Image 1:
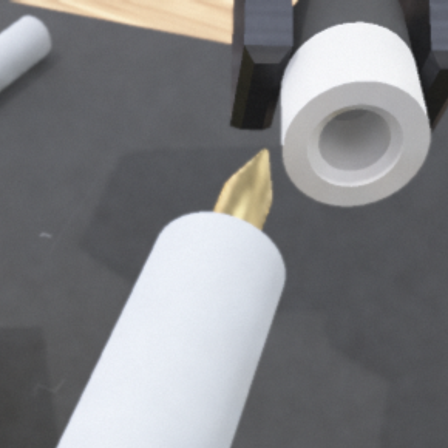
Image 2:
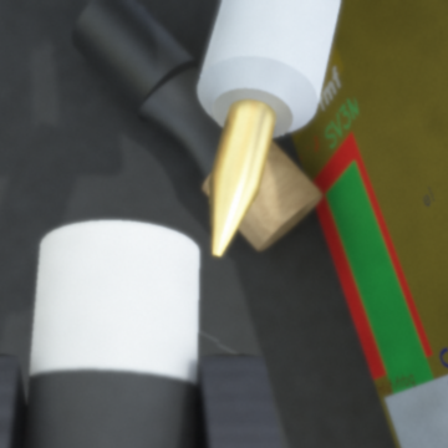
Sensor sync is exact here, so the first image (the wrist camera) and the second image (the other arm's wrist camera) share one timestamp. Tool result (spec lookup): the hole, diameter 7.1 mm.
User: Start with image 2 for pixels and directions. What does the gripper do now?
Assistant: Swing the grasped piece's tail end 12.5 deg left and 4.4 deg closer to the camera, pivoting on its tip. Move the grasped piece 8.8 mm left and 1.6 mm closer to the camera. Then slide it straight in.
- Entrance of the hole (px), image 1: (354, 147)
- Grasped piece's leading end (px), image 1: (264, 152)
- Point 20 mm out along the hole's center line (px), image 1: (370, 276)
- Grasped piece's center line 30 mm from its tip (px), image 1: (178, 364)
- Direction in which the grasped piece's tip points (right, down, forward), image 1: [0.34, -0.74, 0.58]
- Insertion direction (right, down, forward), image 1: [0.13, -0.74, 0.66]
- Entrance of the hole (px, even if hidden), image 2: (119, 252)
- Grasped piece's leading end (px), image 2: (216, 256)
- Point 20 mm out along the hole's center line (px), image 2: (129, 60)
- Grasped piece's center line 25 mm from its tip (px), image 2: (270, 41)
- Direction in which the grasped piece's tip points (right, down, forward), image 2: [-0.27, 0.91, -0.31]
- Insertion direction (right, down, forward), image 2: [-0.05, 0.96, -0.26]
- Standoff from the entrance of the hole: 0.5 mm
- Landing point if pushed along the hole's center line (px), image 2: (216, 260)
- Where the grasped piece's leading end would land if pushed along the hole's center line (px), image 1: (264, 149)
